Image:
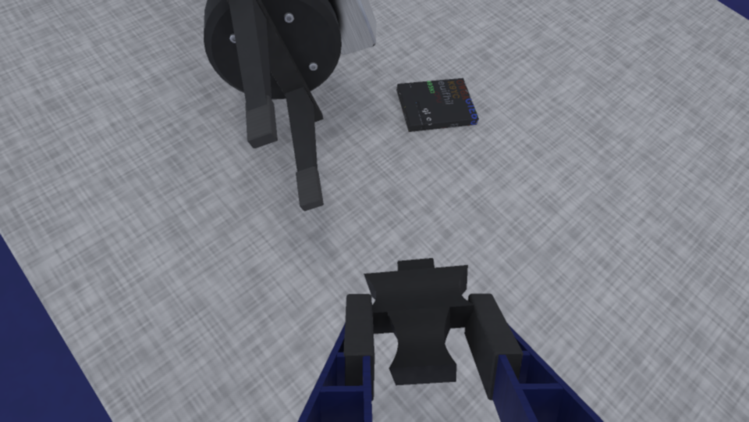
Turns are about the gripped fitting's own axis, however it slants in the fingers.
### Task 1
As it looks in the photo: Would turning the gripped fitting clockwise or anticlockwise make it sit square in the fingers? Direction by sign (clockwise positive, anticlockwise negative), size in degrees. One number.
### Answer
10.2
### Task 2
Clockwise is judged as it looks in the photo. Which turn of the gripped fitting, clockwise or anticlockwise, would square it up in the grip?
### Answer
clockwise
